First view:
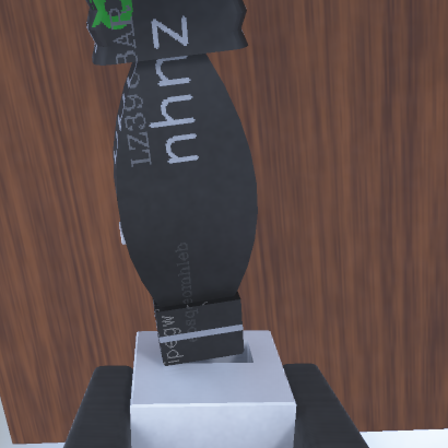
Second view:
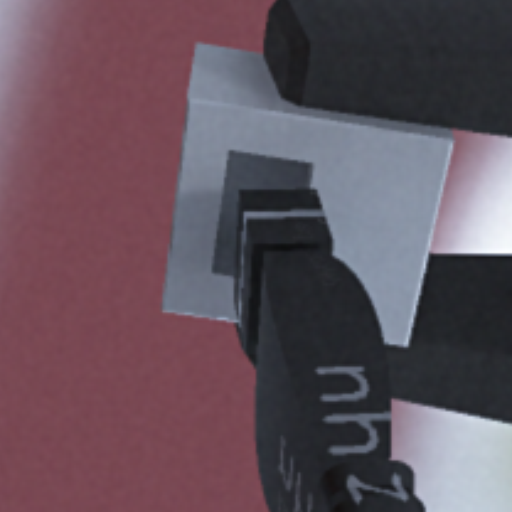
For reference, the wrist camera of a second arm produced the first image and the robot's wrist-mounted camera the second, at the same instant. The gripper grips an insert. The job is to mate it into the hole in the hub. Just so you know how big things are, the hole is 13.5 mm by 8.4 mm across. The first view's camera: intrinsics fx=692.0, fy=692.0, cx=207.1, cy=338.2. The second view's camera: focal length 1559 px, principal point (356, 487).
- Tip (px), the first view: (200, 346)
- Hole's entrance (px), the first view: (209, 351)
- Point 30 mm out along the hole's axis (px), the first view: (212, 163)
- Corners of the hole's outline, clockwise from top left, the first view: (167, 341), (247, 340), (253, 362), (167, 363)
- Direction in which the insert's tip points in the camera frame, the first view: [0.08, 0.82, 0.57]
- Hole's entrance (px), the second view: (261, 219)
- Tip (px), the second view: (273, 241)
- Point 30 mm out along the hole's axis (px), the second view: (254, 371)
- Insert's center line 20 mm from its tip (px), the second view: (306, 363)
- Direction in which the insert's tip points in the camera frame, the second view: [-0.19, -0.66, 0.73]
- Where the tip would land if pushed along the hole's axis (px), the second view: (273, 235)
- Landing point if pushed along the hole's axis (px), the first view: (200, 355)
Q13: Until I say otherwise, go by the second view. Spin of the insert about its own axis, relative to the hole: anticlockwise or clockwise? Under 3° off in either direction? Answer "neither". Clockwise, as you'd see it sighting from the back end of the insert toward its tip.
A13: Anticlockwise
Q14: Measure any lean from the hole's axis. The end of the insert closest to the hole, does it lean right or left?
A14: It leans left.
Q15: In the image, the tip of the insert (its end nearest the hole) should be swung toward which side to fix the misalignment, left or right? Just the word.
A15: right
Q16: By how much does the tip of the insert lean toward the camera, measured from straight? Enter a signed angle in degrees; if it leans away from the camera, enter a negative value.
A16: 7.3°
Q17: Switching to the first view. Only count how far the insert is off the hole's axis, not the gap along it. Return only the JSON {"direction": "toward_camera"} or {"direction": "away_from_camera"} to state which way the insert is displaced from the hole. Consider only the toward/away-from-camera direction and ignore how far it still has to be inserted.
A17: {"direction": "toward_camera"}
